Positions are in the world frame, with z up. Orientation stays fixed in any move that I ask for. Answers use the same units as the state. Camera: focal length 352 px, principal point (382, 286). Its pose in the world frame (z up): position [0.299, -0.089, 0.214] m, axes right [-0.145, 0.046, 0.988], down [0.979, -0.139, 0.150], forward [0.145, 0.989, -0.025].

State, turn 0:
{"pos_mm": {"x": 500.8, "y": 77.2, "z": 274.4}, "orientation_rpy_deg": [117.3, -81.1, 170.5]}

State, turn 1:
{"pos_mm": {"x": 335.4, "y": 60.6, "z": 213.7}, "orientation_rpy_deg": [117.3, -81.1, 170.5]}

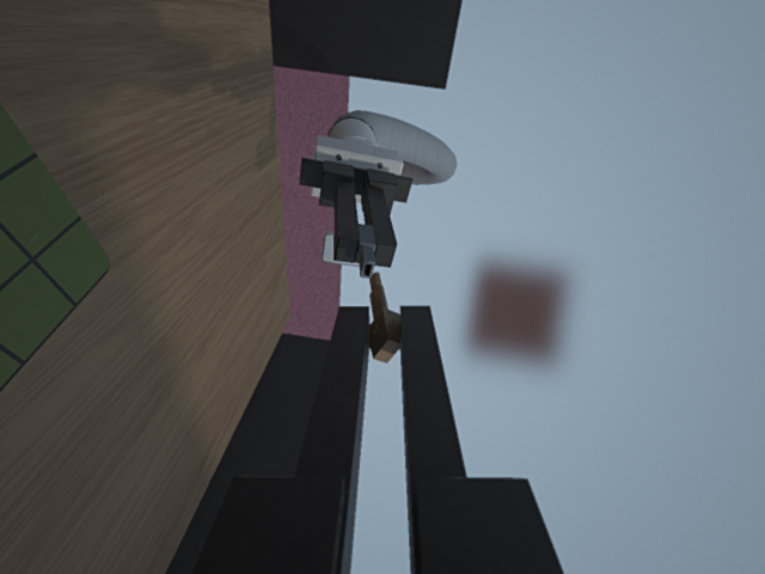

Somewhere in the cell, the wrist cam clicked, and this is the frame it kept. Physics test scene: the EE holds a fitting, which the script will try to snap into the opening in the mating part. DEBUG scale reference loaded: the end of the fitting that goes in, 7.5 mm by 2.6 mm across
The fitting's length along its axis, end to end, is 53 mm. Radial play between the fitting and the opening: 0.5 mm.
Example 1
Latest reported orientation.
[117.3, -81.1, 170.5]
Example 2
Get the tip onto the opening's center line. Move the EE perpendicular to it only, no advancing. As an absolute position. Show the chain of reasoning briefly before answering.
Now at {"x": 335.4, "y": 60.6, "z": 213.7}
Move by {"x": 1.8, "y": 0.4, "z": -2.3}
x: 335.4 + 1.8 = 337.2
y: 60.6 + 0.4 = 61.0
z: 213.7 - 2.3 = 211.4
Answer: {"x": 337.2, "y": 61.0, "z": 211.4}
